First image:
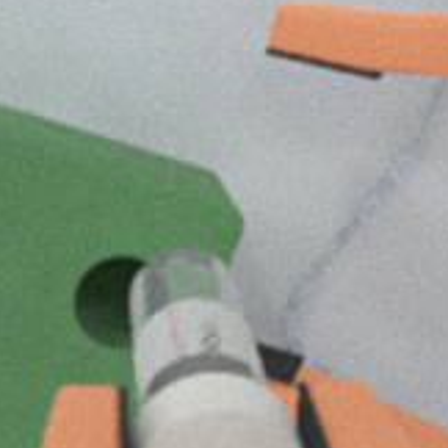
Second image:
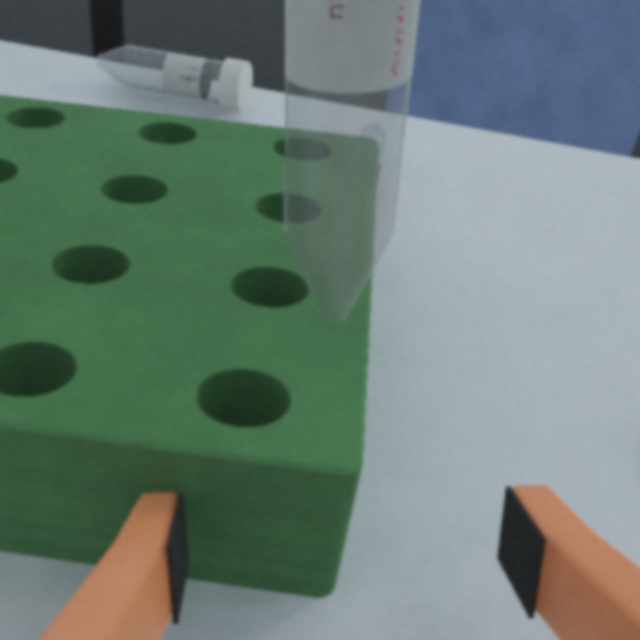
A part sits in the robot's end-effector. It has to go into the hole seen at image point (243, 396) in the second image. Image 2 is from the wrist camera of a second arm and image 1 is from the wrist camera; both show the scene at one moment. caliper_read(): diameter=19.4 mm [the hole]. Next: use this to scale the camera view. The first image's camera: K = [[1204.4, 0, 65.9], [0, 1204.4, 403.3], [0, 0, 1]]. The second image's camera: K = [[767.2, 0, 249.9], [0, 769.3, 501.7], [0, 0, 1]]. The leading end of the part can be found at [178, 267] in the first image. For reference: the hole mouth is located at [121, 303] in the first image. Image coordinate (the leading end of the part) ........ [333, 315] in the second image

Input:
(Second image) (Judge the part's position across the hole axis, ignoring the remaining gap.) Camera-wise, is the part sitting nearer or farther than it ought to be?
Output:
nearer
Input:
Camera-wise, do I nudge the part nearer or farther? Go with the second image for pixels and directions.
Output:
farther
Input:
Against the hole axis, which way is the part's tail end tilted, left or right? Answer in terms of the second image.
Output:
Left
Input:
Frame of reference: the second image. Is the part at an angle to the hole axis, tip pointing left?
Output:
No
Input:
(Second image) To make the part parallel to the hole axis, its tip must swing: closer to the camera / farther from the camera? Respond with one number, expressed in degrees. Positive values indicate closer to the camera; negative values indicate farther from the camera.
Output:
0
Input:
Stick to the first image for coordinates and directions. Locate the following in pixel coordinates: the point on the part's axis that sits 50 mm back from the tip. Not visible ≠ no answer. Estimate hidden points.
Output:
[200, 388]
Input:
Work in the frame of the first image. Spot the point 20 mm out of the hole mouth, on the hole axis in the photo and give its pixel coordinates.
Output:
[126, 334]
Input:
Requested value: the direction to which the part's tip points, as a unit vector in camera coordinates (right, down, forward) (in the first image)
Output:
[0.02, -0.44, 0.90]
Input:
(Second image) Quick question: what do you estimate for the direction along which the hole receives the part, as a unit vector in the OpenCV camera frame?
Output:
[-0.06, 0.70, 0.71]
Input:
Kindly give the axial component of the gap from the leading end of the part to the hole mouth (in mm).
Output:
23.7 mm
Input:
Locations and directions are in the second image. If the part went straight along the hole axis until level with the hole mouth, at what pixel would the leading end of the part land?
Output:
[317, 420]
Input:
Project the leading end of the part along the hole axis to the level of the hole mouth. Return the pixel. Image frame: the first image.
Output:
[167, 236]
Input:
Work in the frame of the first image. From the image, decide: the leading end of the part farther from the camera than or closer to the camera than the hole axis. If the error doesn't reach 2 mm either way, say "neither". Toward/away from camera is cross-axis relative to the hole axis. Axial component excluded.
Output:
Closer
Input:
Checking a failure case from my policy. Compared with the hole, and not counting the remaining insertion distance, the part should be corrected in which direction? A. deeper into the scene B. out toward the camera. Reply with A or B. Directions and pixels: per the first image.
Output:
A
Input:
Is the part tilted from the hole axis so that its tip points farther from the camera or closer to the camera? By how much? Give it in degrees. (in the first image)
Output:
Closer, 4°
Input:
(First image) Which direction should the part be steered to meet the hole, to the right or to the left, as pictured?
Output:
It should be steered to the left.
